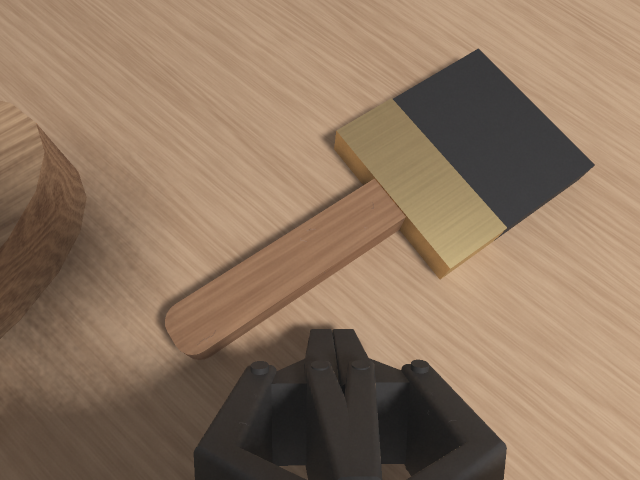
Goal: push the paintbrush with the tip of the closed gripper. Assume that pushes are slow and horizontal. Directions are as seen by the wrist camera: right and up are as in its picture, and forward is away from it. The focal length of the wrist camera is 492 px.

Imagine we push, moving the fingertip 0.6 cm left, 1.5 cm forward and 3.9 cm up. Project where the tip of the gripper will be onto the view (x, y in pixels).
(312, 240)

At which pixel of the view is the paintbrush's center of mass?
(409, 189)

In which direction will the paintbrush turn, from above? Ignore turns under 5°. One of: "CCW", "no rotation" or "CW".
CW
